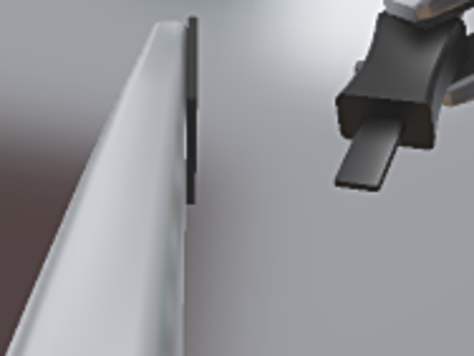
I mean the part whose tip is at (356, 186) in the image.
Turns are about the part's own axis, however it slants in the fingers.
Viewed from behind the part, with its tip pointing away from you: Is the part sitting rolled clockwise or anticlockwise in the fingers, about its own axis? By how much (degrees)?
anticlockwise, 10 degrees
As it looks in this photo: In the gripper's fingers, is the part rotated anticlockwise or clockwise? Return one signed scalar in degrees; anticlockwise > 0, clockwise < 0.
-10
